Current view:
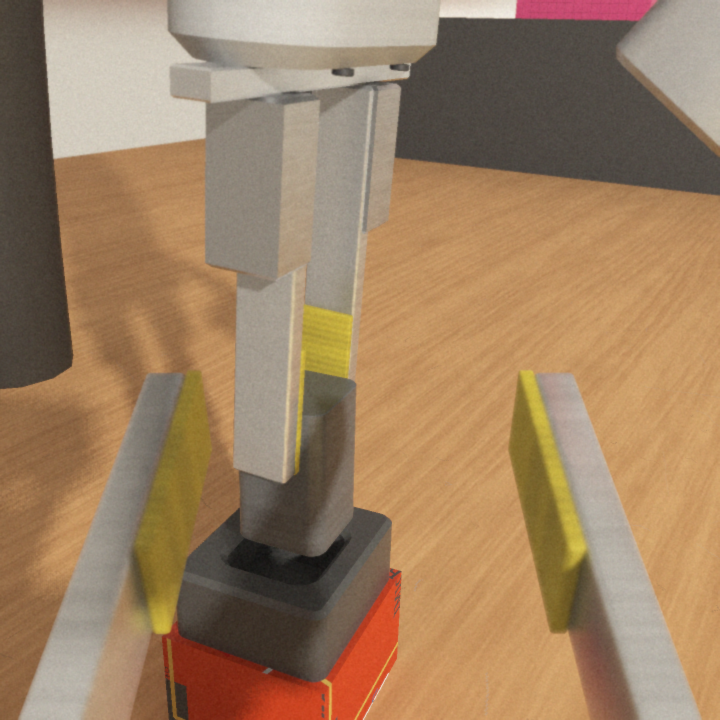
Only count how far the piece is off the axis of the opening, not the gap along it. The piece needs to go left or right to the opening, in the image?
Left
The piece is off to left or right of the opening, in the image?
Right
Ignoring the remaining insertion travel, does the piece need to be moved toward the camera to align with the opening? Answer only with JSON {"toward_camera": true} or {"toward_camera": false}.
{"toward_camera": false}
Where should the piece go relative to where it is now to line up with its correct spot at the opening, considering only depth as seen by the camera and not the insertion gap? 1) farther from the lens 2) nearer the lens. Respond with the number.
1
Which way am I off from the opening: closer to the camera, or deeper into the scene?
Closer to the camera.
